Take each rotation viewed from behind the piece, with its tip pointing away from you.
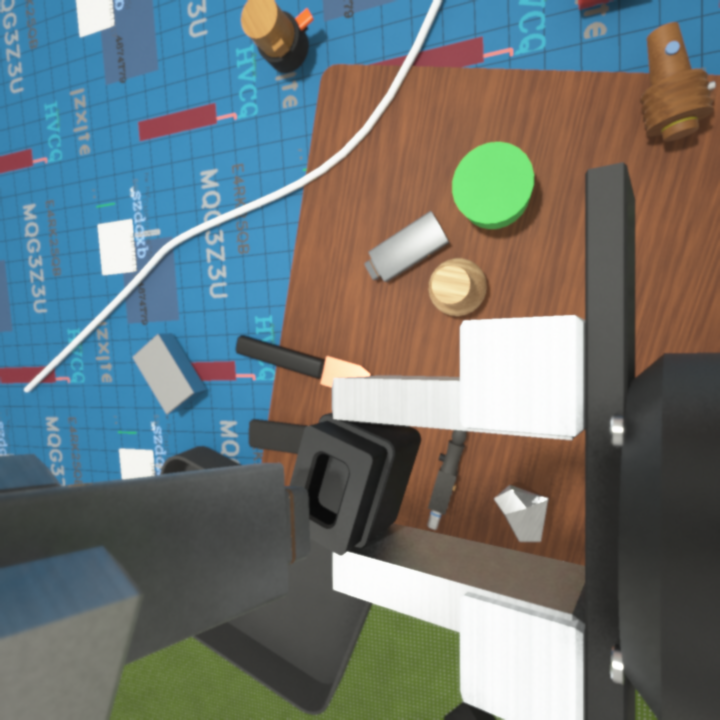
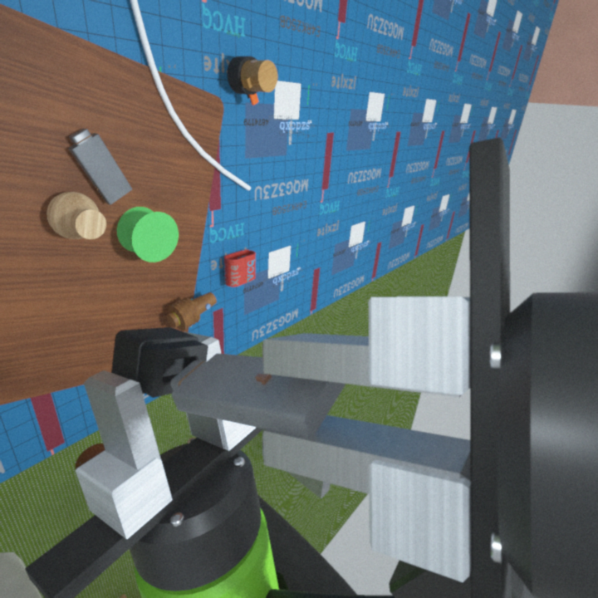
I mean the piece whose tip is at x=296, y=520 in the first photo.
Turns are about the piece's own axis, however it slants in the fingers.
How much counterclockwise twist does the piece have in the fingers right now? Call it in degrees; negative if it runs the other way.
27
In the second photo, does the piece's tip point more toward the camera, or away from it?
away
